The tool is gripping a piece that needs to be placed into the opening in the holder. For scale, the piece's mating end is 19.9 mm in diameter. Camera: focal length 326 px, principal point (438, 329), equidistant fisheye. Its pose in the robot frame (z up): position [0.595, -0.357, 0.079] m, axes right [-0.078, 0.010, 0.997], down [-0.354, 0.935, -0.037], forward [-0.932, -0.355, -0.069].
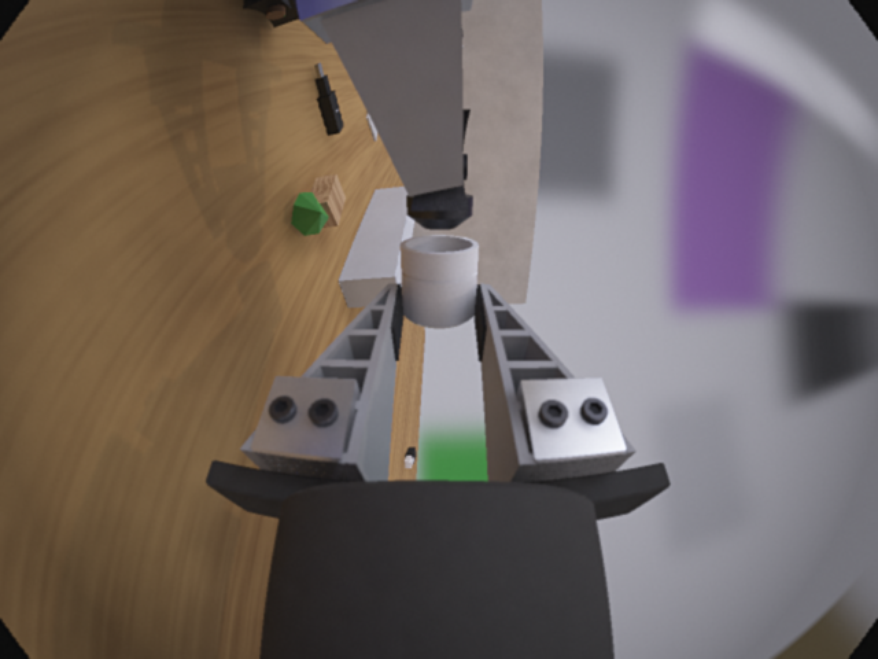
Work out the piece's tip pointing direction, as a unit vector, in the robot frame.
[-0.76, 0.64, -0.07]
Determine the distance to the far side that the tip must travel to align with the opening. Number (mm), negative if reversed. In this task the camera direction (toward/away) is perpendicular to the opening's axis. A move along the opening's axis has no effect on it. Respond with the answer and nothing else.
0.0
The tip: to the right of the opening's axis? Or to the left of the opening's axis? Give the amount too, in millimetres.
0.0 mm
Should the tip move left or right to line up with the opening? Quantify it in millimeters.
0.0 mm
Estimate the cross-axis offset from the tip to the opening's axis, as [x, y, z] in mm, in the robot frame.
[0.0, 0.0, 0.0]
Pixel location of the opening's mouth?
(439, 243)
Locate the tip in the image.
(439, 226)
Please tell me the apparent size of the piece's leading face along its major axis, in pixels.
33 px
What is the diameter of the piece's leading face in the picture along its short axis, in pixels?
6 px
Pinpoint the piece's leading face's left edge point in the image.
(422, 226)
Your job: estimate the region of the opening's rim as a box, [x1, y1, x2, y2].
[405, 236, 473, 252]
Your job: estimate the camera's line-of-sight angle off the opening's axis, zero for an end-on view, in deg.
76°
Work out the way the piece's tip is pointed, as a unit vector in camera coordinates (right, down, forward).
[-0.01, 0.87, 0.49]
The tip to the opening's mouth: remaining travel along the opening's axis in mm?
5.2 mm
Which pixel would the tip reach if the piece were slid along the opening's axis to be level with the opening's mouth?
(439, 243)
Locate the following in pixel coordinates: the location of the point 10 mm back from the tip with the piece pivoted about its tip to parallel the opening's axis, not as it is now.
(439, 194)
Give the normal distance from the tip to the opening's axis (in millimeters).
0.0 mm
